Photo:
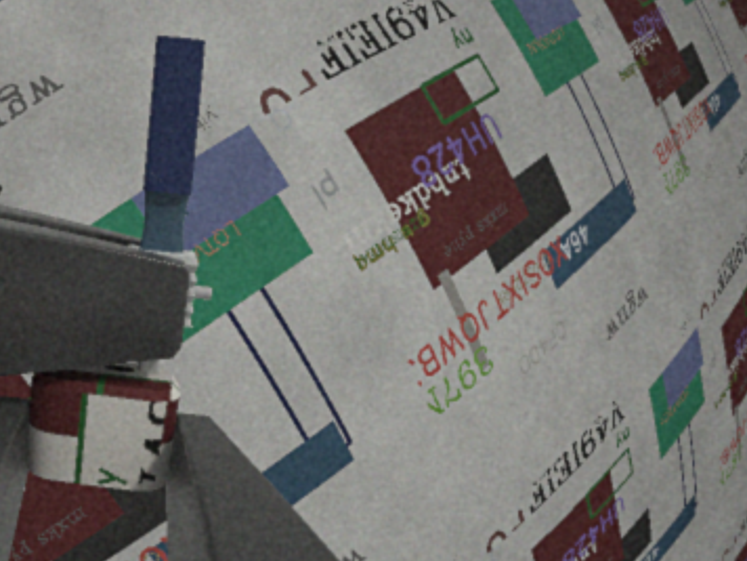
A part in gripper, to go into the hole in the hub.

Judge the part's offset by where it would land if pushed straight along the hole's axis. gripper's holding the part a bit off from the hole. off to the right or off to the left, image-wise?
to the right

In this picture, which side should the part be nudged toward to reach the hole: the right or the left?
It should be nudged toward the left.

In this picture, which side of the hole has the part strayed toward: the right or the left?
It has strayed toward the right.

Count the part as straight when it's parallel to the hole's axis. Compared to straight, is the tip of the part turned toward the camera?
No

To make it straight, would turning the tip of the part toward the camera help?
Yes
